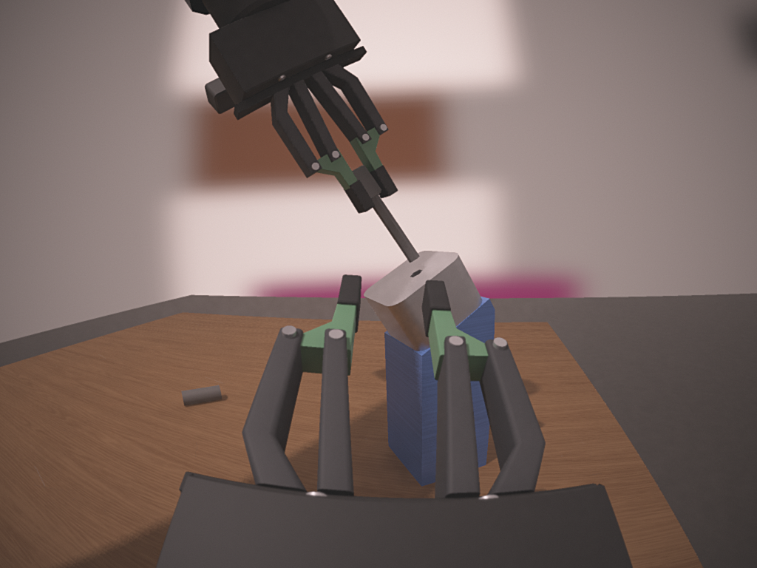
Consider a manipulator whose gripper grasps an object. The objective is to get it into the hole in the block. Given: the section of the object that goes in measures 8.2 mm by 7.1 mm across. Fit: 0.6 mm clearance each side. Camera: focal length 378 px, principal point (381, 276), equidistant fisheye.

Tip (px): (414, 259)
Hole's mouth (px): (416, 273)
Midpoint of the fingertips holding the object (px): (378, 202)
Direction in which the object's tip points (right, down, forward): [0.56, 0.82, 0.10]
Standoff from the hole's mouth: 8.5 mm
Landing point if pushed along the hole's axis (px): (420, 269)

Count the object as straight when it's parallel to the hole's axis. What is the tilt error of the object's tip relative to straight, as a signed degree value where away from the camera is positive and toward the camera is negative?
-10°

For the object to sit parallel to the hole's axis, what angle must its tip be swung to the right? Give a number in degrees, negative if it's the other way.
-3

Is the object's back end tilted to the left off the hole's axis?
Yes

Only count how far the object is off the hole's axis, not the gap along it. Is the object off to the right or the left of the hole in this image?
The right

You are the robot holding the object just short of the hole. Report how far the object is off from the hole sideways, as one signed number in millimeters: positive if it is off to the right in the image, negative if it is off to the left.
+3.9 mm

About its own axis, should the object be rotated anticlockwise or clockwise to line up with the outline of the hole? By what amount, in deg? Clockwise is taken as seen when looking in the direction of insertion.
Can't tell exactly from this view: somewhere between 35° clockwise and 3° anticlockwise. I'd look again from closer, or from another side.
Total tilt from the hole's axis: 11°
